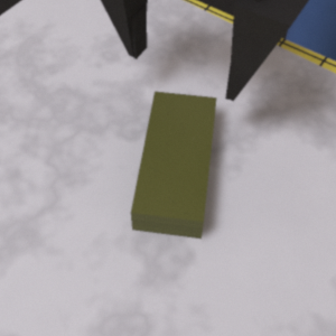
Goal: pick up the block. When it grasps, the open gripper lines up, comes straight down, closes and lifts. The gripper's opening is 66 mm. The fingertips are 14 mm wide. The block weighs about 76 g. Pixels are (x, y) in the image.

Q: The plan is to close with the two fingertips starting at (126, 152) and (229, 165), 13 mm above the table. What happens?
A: It's held firmly, and lifts cleanly.
